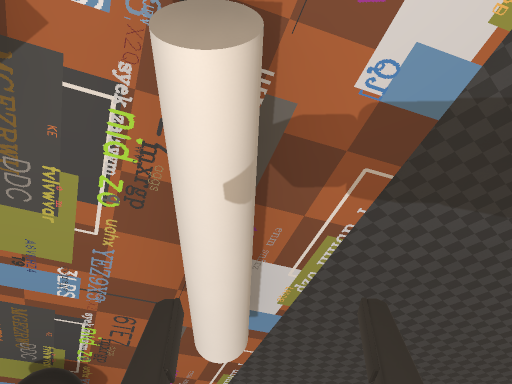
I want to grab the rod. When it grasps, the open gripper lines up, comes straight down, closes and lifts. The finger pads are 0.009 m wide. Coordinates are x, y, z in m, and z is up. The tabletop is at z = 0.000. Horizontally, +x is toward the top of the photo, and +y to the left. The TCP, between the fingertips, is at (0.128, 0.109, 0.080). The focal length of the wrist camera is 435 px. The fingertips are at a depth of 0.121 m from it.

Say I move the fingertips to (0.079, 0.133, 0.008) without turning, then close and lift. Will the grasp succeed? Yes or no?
Yes

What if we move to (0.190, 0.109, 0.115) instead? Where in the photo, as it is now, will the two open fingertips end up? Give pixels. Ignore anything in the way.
(80, 304) and (494, 303)

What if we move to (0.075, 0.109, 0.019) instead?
(213, 244) and (319, 243)

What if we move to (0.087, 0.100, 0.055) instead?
(224, 302) and (352, 301)

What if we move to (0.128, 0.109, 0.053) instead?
(193, 229) and (346, 228)
